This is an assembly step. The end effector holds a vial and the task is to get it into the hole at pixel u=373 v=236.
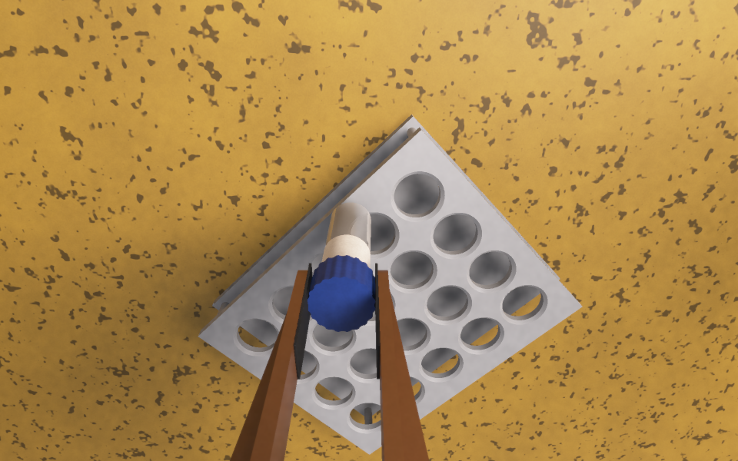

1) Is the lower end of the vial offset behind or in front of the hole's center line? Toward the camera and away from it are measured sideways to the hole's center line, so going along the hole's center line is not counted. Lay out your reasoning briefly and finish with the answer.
Leading end at (351, 219), hole at (373, 236)
Gap along the axis ≈ 6.2 mm
Pushed straight in, it lands at (350, 214)
Its miss has a component of 23.5 px toward the viewer
Scale that way ≈ 1.95 px/mm
Offset = 23.5 / 1.95 = 12.1 mm
Final answer: In front
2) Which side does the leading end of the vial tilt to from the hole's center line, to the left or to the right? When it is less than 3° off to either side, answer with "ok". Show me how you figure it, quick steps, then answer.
Leading end at (351, 219)
50 mm back along its center line: (343, 283)
If it were straight, that would be at (352, 277)
The difference has a component of 8.7 px to the left
At about 2.85 px/mm, that's 8.7 / 2.85 = 3.1 mm
Its tail end leans asin(3.1 / 50) = 4° that way, so its leading end points to the right
Final answer: Right
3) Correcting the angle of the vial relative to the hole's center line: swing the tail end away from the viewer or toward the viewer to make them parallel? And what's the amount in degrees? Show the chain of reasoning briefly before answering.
If it were straight, the vial would be seen about 24° from end-on
It's seen about 27° from end-on
Its tail end leans 27 - 24 = 3° away from the viewer, so its leading end points toward the viewer
Final answer: 3° toward
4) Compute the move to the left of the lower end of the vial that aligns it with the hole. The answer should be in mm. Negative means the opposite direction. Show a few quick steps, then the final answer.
Leading end at (351, 219), hole at (373, 236)
Gap along the axis ≈ 6.2 mm
Pushed straight in, it lands at (350, 214)
Its miss has a component of 20.8 px to the left
Scale that way ≈ 2.15 px/mm
Offset = 20.8 / 2.15 = 9.7 mm
Final answer: -9.7
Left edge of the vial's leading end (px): (333, 220)
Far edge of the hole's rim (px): (374, 256)
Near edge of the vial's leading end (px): (349, 203)
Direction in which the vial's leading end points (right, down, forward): [0.02, -0.48, 0.88]
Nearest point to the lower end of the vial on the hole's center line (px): (374, 242)
